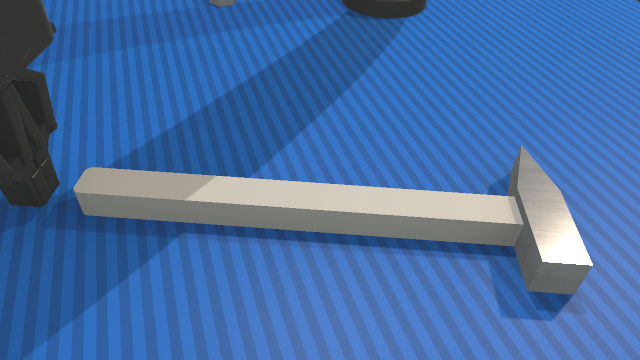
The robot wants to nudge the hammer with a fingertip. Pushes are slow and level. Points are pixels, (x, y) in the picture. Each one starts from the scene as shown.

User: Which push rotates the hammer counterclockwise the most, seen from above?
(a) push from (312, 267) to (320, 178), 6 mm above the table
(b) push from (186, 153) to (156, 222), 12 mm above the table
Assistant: (b)

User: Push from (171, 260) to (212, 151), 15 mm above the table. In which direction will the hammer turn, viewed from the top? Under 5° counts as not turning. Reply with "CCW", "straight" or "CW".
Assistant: CW

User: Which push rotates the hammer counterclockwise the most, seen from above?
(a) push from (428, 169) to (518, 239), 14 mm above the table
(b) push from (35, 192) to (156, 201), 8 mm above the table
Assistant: (a)

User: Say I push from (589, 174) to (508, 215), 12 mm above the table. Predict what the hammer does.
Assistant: It slides along with almost no turn.

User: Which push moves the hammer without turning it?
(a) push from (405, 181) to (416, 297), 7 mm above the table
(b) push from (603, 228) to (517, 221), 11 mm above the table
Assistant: (b)
